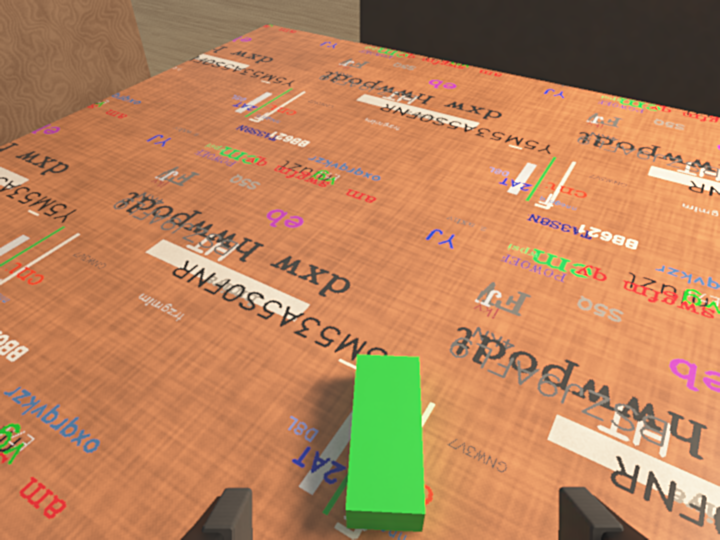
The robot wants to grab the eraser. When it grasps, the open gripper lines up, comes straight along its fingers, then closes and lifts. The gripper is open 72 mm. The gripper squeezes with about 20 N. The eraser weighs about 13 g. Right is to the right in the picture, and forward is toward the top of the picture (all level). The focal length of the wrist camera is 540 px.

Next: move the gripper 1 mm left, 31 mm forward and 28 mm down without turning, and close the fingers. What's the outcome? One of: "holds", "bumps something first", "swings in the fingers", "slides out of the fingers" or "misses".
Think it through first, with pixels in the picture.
Open fingertips: [277, 454] and [507, 454]
Their height above the table: 10 mm
Way in: clear.
The fingers overlap it by 10 mm from their tips.
Width at the pads: 22 mm
Once gripped, the pads press on it head-on.
Weight: about 13 g
Center of mass: [386, 434]
The pads can hold that.
Answer: holds

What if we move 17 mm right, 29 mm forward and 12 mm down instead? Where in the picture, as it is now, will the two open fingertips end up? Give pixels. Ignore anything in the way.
[330, 431] and [578, 430]

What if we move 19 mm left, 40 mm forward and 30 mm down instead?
[226, 433] and [445, 432]

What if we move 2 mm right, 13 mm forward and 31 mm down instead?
[279, 518] and [525, 517]

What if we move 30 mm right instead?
[378, 514] and [682, 513]

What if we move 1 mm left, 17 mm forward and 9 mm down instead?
[263, 465] and [529, 464]
